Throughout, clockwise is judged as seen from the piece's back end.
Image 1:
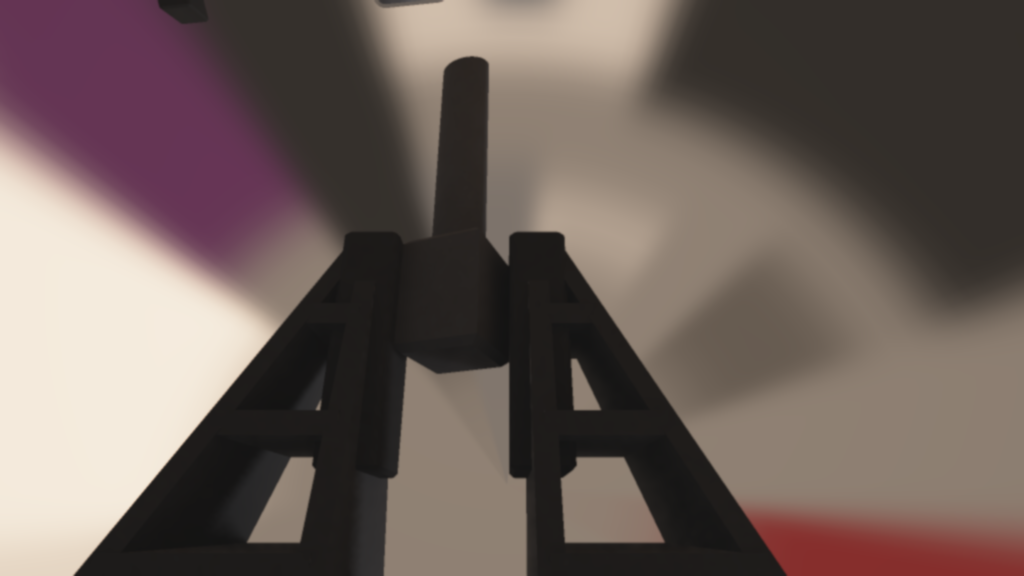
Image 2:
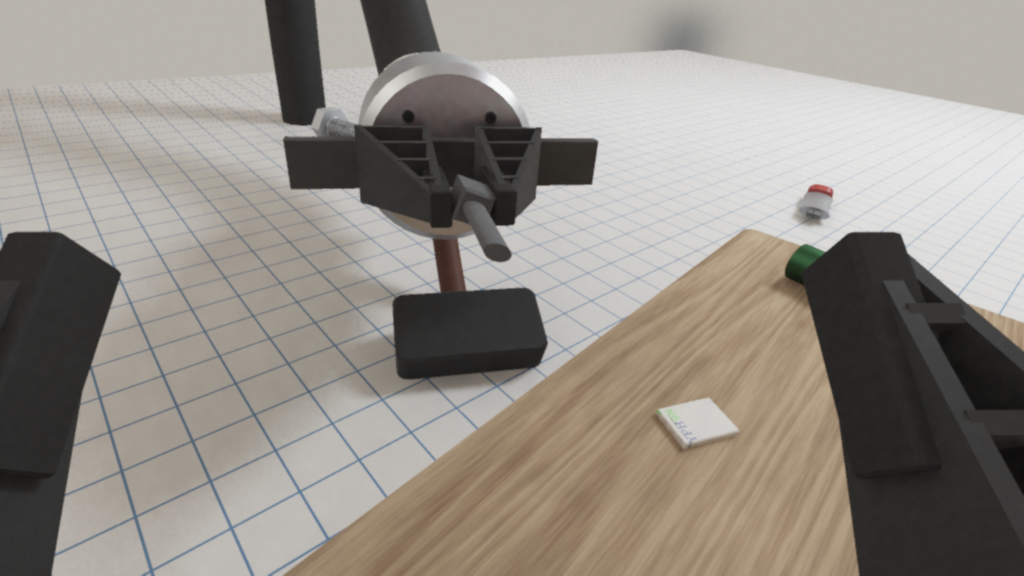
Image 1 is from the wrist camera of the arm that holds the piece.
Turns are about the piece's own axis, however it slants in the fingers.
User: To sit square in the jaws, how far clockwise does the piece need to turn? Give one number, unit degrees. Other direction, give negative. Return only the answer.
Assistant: 21
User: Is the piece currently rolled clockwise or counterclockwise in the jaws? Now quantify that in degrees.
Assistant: counterclockwise, 21°
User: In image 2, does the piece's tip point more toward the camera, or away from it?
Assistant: toward
